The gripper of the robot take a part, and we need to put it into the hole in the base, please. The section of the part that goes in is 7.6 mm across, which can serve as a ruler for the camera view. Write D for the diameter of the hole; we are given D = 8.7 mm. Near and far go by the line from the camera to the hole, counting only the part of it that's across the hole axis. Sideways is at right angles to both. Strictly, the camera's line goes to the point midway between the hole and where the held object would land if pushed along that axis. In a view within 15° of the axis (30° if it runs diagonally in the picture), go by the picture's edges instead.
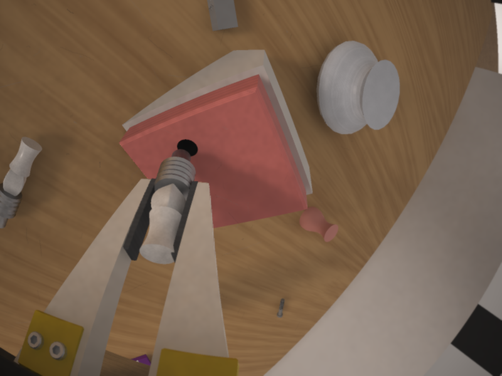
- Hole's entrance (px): (187, 148)
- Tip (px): (181, 156)
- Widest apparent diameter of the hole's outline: 21 px
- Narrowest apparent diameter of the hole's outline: 17 px
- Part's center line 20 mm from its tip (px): (171, 193)
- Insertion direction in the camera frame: [0.08, -0.70, 0.71]
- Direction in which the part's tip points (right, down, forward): [-0.01, -0.70, 0.72]
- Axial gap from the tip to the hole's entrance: 4 mm
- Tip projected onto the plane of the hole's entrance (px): (183, 150)

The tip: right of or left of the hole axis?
Left

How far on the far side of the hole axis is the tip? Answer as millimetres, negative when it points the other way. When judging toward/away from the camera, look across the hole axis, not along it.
2

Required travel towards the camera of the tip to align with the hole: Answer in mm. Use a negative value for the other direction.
2

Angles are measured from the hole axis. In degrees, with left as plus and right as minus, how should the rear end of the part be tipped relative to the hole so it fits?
+5°

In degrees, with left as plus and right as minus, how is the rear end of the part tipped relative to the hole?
-5°

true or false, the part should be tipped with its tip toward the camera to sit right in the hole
true

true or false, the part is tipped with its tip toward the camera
false
